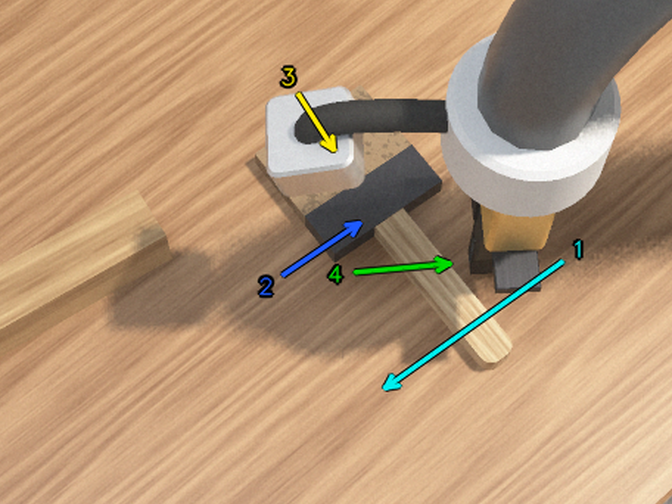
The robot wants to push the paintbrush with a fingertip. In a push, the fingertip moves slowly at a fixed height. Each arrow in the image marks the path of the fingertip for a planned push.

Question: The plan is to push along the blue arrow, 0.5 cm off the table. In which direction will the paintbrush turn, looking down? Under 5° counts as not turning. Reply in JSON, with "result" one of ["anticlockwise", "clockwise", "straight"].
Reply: {"result": "straight"}
